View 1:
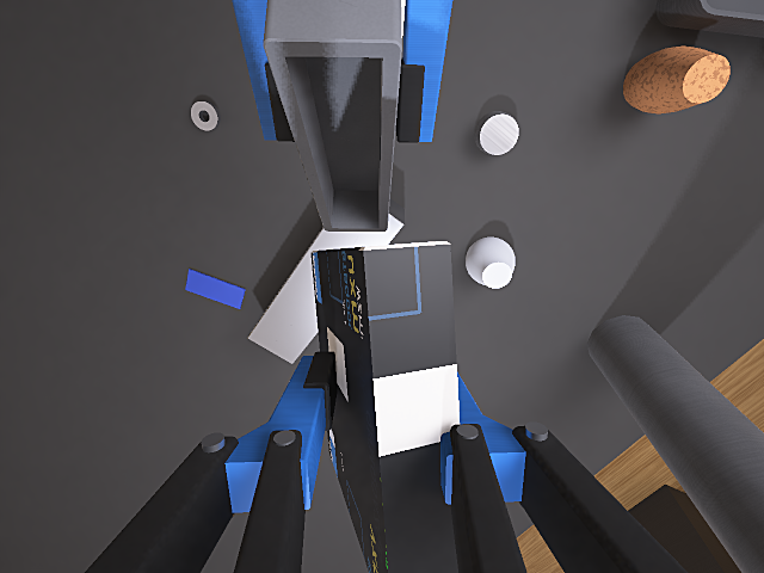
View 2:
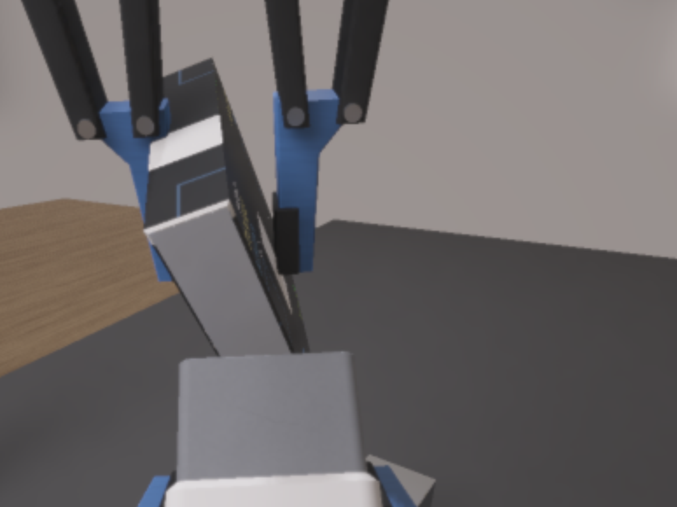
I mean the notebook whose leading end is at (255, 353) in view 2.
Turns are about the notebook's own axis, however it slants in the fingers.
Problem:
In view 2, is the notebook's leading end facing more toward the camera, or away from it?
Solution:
Toward
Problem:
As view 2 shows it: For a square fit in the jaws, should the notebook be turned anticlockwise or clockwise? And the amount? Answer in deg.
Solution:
Clockwise, 16 deg
